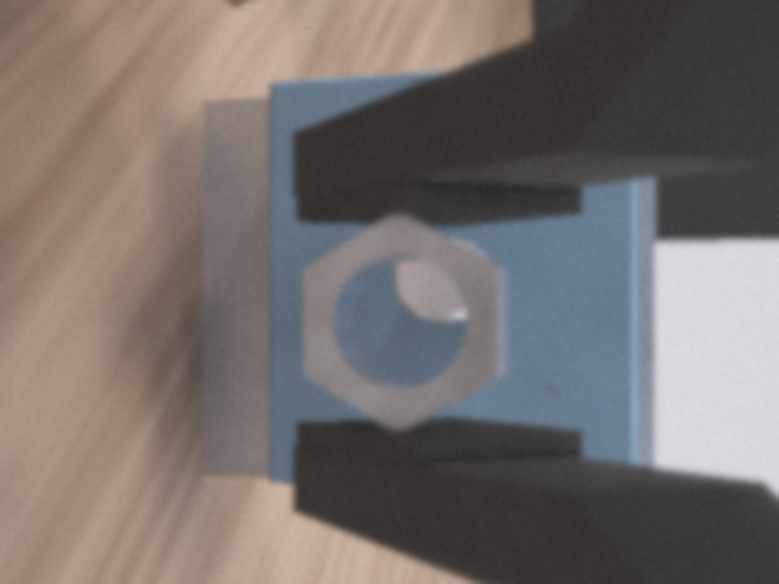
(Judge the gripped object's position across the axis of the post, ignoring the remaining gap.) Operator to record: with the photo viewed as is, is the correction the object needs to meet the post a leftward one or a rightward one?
Leftward
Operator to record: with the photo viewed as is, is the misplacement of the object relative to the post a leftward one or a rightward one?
Rightward
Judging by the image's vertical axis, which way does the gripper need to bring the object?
Up
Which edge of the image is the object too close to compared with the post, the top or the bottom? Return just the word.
bottom
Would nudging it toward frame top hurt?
No
